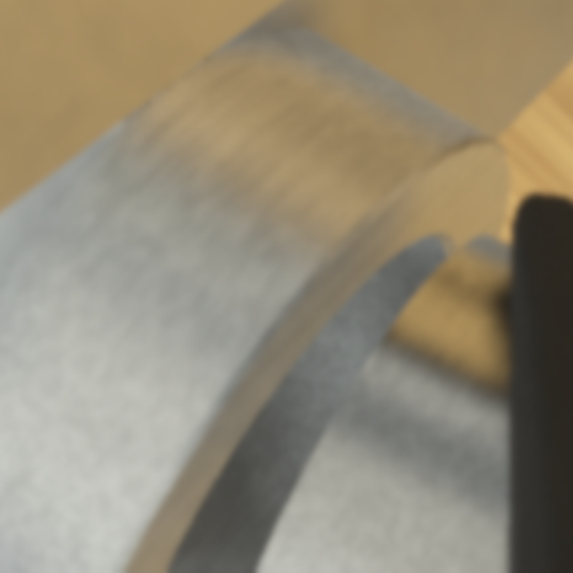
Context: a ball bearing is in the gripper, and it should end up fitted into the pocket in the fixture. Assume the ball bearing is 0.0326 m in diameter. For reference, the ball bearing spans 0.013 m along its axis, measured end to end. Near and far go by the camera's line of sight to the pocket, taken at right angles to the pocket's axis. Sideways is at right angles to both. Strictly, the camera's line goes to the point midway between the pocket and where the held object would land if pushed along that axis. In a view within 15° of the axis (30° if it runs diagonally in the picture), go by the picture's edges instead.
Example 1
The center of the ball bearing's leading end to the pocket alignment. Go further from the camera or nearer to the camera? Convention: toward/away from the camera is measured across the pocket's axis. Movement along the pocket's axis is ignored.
Further
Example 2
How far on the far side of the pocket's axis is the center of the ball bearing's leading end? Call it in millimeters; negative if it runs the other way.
-7.1
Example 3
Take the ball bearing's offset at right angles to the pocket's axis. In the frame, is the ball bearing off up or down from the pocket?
up
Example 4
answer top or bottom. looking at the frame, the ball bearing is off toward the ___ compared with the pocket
top
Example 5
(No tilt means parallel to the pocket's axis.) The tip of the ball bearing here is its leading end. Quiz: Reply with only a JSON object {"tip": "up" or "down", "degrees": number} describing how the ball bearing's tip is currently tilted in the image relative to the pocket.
{"tip": "down", "degrees": 5}
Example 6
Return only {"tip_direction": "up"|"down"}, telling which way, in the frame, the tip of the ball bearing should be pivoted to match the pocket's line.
{"tip_direction": "up"}
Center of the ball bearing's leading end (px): [371, 482]
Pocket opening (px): [308, 465]
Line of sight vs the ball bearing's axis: 78°
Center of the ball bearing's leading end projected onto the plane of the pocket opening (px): [297, 432]
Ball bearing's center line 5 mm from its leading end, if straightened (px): [439, 527]
